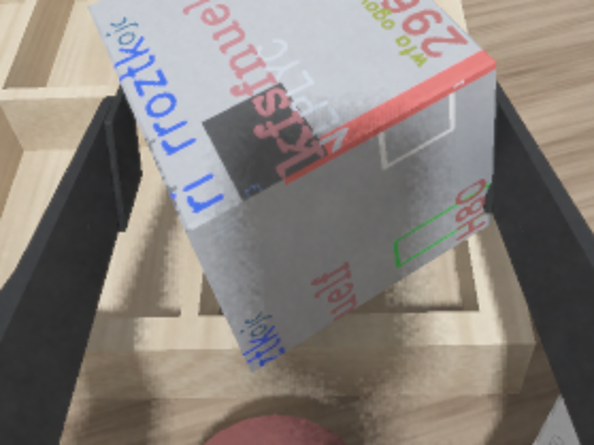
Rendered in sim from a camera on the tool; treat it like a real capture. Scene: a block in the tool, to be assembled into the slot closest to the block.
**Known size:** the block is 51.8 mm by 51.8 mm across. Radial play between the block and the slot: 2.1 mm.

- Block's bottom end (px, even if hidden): (311, 189)
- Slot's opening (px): (334, 187)
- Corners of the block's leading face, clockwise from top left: (159, 158), (352, 59), (486, 224), (253, 369)
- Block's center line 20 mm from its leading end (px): (297, 132)
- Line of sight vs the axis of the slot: 31 degrees
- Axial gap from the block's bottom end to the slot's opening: 11.8 mm
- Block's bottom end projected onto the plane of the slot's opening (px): (314, 218)
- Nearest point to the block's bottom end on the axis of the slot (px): (332, 157)
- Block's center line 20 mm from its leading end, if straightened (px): (305, 132)

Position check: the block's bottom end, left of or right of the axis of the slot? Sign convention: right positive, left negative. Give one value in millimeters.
-5.0

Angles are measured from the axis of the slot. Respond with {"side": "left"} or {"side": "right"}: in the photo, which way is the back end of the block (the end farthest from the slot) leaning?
{"side": "left"}

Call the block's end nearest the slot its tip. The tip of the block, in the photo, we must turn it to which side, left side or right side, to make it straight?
left

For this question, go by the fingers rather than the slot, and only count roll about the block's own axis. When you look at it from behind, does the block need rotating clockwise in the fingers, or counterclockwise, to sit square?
clockwise

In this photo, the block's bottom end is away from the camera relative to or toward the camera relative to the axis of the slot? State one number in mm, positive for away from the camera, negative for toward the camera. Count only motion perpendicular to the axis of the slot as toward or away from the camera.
-7.3

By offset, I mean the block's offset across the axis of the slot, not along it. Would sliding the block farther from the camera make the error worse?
No

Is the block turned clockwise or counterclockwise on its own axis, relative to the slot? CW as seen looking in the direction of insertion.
Counterclockwise

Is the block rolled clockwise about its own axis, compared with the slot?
No
